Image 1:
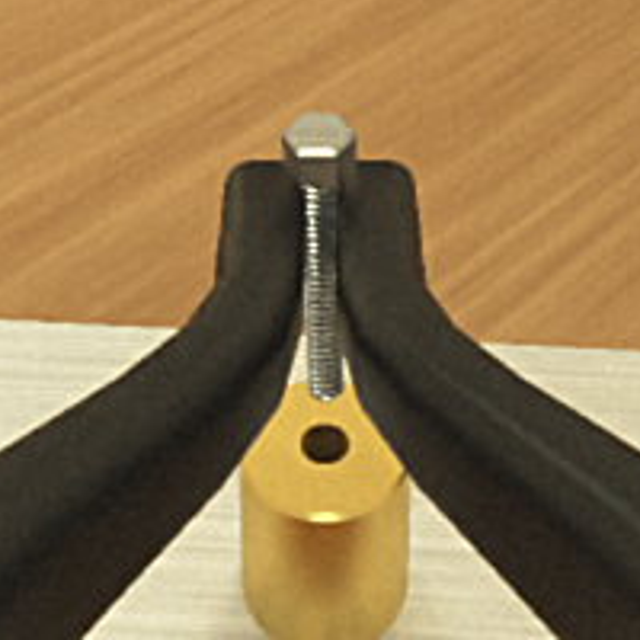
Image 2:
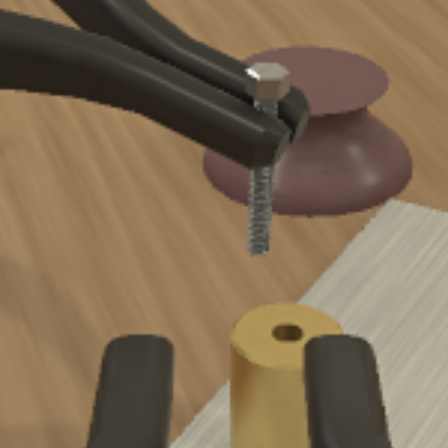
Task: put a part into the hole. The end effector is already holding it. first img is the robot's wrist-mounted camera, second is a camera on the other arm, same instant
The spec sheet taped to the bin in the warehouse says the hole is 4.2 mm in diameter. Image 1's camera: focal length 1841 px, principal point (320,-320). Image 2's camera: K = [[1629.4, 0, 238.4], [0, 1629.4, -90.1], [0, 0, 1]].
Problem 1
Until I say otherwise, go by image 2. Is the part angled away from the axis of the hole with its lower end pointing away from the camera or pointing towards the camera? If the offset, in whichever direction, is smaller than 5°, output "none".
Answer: none
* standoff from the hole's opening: 11.0 mm
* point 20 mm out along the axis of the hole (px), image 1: (325,263)
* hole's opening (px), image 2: (287,333)
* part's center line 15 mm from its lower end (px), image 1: (321,239)
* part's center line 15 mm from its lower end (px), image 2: (263,143)
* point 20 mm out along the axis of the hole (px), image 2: (290,194)
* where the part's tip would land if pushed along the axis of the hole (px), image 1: (325,486)
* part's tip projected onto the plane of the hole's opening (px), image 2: (257,325)
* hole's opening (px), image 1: (324,443)
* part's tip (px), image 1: (325,388)
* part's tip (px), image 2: (258,250)
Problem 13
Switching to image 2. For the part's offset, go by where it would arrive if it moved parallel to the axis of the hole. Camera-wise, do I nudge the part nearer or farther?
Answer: nearer
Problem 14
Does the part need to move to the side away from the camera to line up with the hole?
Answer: No
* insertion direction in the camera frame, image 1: [0.00, 0.89, 0.45]
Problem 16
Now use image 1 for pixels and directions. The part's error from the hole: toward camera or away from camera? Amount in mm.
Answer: Toward camera, 4.2 mm.
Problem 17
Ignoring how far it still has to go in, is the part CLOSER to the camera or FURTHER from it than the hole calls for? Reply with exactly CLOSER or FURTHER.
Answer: CLOSER
